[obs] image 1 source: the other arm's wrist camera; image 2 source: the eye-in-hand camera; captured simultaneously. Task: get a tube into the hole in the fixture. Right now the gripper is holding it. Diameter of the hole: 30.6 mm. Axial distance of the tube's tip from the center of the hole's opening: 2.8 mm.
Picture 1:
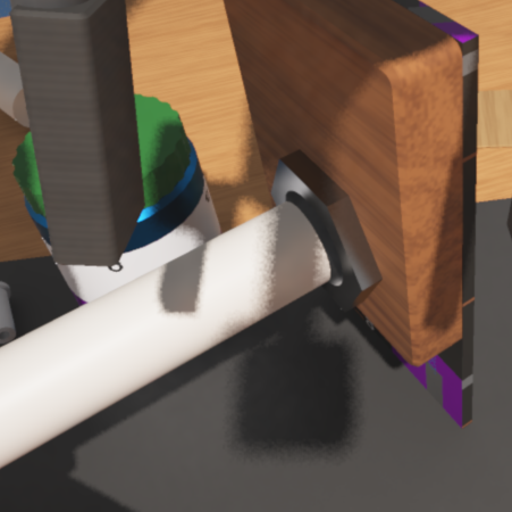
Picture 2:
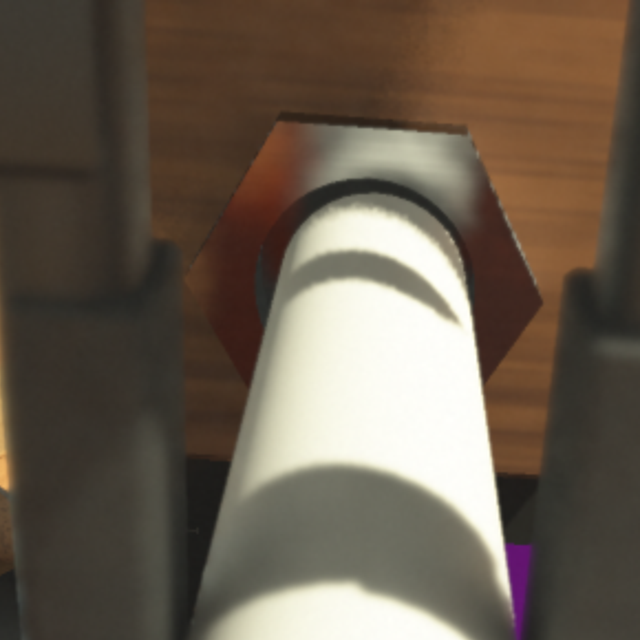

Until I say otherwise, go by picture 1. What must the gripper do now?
It's lined up and straight, so slide it straight in.
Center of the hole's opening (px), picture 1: (313,238)
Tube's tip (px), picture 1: (305,241)
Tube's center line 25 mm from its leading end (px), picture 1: (227,284)
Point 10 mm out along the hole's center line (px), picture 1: (283,254)
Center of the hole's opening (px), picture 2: (365,291)
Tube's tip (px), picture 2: (373,288)
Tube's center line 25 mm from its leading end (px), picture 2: (370,348)
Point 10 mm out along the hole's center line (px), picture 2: (363,313)
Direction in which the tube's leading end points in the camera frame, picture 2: [-0.03, -0.52, 0.86]
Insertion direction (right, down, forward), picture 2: [-0.02, -0.52, 0.86]
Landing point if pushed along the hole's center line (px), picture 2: (373,282)
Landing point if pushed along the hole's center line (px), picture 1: (314,237)
